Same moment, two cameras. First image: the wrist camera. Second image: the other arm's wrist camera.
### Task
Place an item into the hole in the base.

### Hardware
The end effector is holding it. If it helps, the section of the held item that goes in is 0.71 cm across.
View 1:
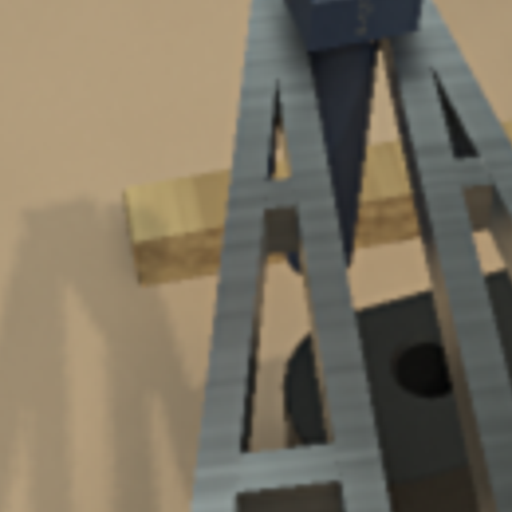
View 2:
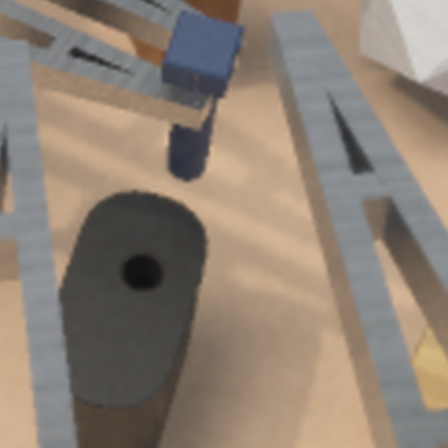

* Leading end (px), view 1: [319, 254]
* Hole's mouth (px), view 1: [429, 366]
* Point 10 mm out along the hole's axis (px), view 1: [431, 313]
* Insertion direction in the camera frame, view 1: [0.05, 0.65, 0.76]
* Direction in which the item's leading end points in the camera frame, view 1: [-0.04, 0.67, 0.74]
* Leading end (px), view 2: [186, 163]
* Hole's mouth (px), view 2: [142, 270]
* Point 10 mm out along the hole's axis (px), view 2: [146, 244]
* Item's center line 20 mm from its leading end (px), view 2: [194, 108]
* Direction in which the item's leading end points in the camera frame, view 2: [0.00, 0.42, 0.91]
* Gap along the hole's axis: 21.4 mm
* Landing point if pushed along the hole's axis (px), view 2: [176, 223]
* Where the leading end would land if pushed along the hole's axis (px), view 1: [322, 371]

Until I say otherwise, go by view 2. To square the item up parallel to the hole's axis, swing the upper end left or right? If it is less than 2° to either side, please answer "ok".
ok

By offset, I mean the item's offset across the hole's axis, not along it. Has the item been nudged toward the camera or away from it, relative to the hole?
Away from it

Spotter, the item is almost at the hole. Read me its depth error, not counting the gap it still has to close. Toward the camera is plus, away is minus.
-11.1 mm

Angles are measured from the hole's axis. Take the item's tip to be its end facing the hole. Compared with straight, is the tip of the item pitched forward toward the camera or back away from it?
The tip is pitched back away from the camera.

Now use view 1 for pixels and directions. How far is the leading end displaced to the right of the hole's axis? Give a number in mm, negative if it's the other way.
-12.1

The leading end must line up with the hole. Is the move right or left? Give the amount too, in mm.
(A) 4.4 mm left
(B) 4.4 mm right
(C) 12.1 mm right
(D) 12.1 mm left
C
